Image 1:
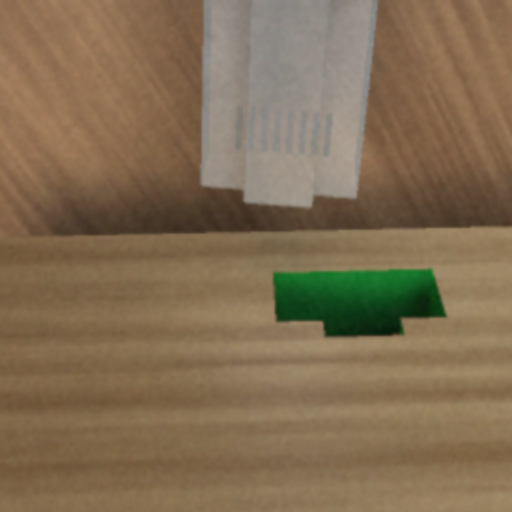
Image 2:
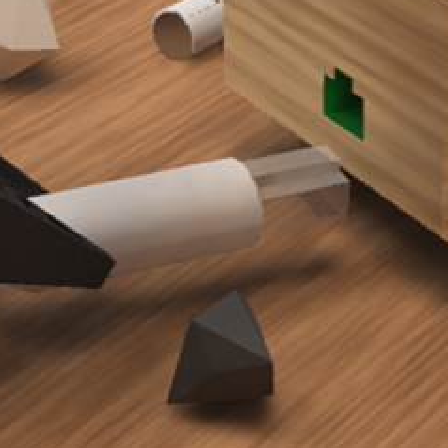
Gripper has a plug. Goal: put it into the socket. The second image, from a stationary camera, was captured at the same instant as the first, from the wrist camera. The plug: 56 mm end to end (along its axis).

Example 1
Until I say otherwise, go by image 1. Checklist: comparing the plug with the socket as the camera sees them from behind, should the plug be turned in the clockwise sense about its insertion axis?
No
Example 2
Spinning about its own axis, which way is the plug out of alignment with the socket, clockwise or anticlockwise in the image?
It's out clockwise.
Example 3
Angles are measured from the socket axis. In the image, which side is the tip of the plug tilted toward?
Left
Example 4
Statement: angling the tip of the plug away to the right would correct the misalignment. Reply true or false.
true
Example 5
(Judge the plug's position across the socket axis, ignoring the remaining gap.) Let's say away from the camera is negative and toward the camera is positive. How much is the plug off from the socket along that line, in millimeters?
-9.3 mm
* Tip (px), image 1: (280, 176)
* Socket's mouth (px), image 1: (357, 294)
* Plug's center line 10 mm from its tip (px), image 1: (288, 44)
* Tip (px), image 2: (332, 183)
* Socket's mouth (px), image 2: (343, 107)
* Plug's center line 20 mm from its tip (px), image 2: (214, 207)
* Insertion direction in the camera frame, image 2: [0.90, -0.22, 0.38]
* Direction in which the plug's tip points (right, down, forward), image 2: [0.93, -0.19, 0.32]
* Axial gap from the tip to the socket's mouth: 5.0 mm
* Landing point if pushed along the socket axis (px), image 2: (360, 176)
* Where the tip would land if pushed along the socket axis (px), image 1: (281, 234)
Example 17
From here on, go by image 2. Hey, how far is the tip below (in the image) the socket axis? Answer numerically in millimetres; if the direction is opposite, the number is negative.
11.0
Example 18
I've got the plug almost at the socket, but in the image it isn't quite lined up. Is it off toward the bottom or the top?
bottom
